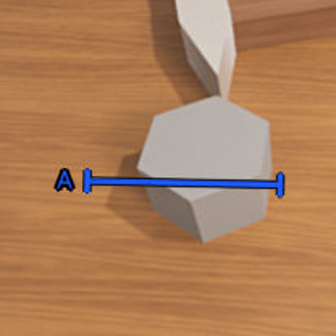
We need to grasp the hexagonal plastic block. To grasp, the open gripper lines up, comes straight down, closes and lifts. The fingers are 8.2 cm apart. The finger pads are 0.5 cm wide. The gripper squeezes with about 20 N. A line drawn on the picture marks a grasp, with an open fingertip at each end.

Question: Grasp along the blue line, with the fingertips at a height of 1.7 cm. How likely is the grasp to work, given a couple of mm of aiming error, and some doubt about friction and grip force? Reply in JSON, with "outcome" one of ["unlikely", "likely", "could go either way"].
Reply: {"outcome": "likely"}
